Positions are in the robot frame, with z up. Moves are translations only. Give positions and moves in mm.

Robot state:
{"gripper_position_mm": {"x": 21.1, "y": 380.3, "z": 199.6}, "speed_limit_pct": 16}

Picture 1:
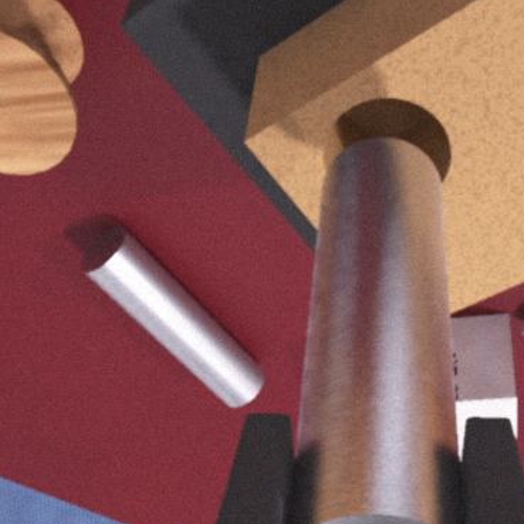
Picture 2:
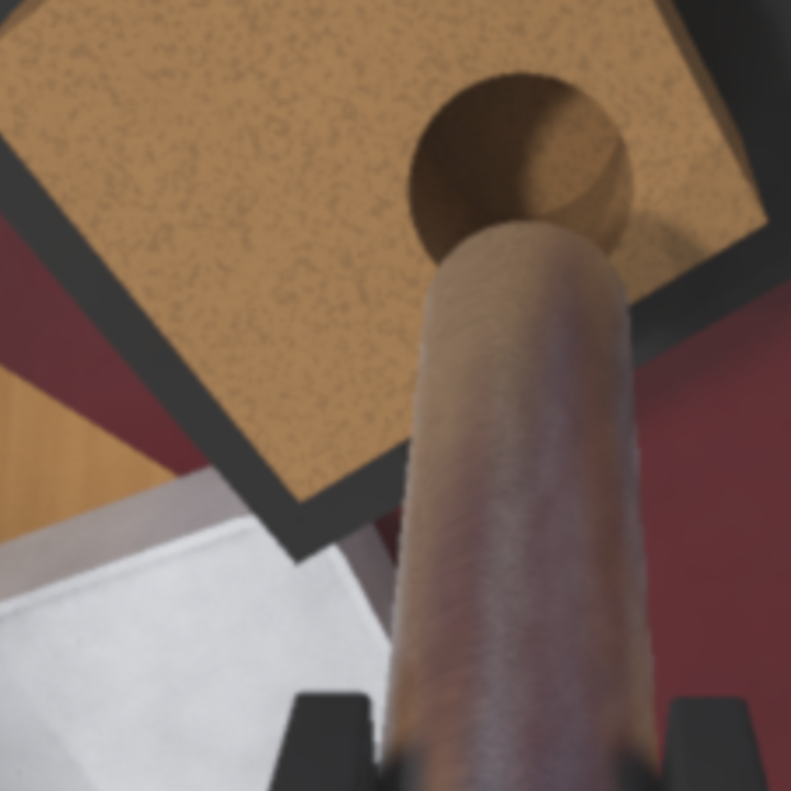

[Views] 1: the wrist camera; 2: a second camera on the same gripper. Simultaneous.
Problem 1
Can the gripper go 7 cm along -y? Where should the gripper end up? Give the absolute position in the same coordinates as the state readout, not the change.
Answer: {"x": 21.1, "y": 310.3, "z": 199.6}
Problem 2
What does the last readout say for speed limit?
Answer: 16%
